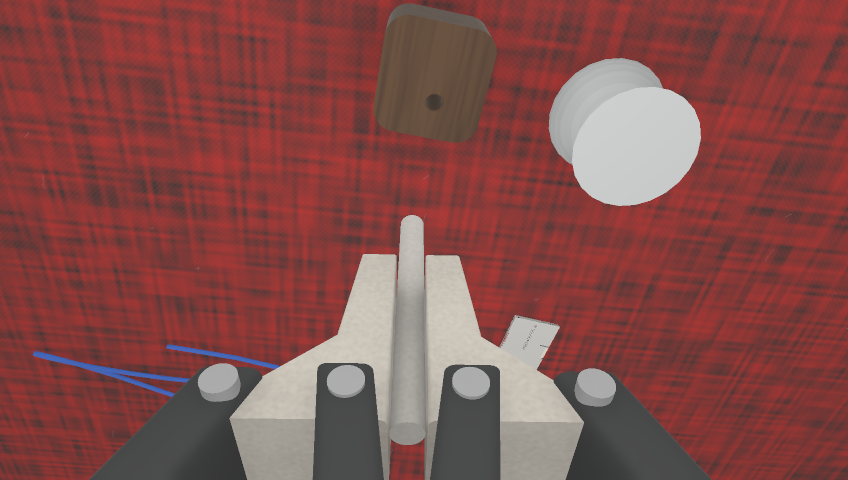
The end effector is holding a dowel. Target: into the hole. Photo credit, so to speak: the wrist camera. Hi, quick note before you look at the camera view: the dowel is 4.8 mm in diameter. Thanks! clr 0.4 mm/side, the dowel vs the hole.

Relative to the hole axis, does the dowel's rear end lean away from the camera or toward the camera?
Away

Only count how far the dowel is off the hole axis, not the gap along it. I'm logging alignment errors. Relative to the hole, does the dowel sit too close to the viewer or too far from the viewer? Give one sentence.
It sits too close to the viewer.

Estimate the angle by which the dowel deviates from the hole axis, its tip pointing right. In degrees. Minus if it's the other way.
0.4
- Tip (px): [412, 224]
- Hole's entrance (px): [434, 102]
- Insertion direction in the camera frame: [-0.01, -0.53, 0.85]
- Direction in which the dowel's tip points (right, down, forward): [0.00, -0.56, 0.83]
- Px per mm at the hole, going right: 2.9
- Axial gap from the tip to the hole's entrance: 87 mm
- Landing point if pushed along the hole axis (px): [414, 99]
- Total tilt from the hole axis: 2.1°
